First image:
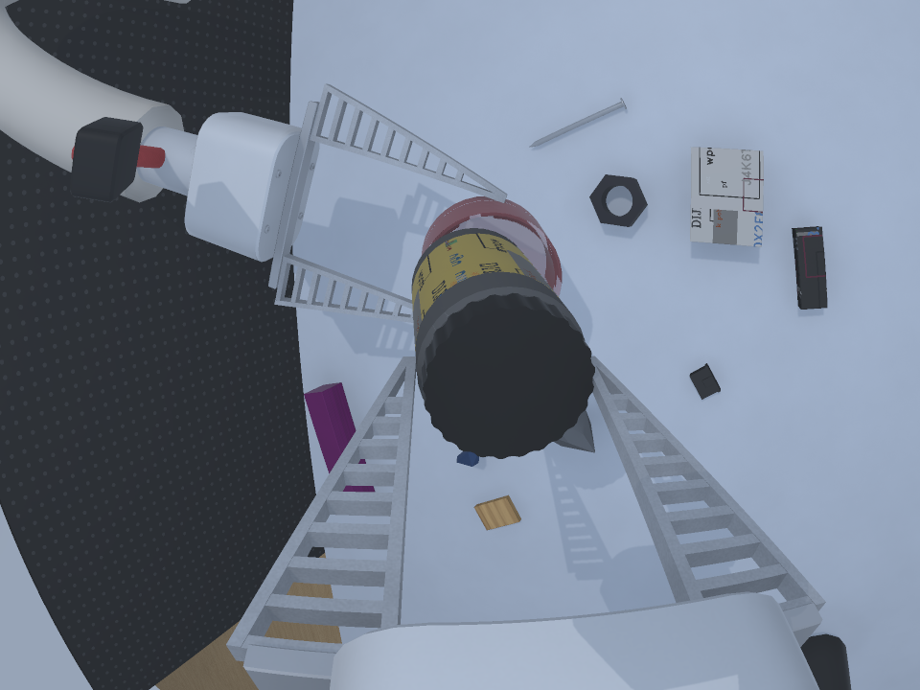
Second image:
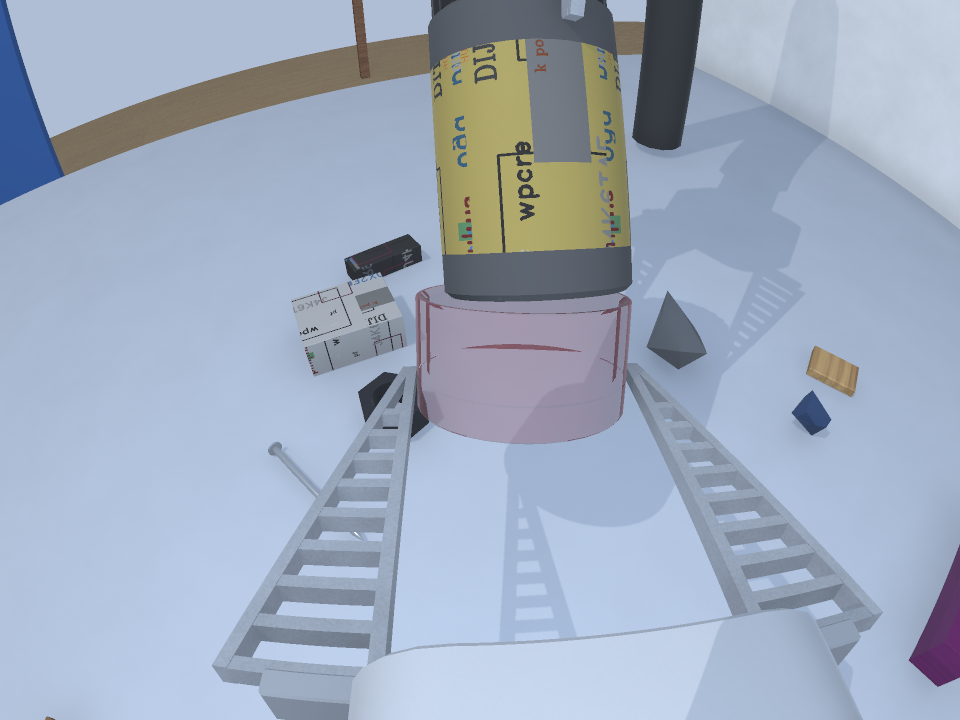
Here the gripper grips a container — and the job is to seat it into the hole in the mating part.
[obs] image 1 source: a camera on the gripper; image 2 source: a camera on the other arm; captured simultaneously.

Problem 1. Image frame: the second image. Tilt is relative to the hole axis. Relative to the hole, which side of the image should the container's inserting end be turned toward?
Left

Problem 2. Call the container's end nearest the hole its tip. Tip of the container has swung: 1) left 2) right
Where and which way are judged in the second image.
2

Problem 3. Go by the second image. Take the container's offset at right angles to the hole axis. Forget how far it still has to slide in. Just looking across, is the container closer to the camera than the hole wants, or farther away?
closer

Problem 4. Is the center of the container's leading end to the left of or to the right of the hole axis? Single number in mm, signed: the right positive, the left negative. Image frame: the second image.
5.1

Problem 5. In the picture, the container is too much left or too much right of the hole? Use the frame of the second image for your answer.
Too much right

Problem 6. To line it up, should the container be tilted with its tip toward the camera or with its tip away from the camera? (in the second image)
Tilt it 3° with its tip away from the camera.

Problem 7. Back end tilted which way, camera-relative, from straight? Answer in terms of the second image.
Away from the camera.
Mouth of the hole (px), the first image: [491, 282]
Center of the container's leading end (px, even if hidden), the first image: [471, 286]
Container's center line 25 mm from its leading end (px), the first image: [478, 303]
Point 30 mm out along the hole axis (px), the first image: [496, 306]
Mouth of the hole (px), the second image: [523, 293]
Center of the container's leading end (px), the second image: [538, 290]
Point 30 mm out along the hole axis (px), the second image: [525, 208]
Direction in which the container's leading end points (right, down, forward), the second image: [0.06, 0.97, 0.22]
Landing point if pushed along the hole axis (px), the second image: [538, 298]
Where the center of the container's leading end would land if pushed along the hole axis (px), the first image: [471, 284]

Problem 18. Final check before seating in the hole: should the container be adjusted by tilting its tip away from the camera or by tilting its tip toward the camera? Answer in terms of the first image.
It should be adjusted by tilting its tip 2° toward the camera.

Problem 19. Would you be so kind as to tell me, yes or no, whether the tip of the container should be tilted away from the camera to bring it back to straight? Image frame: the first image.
No
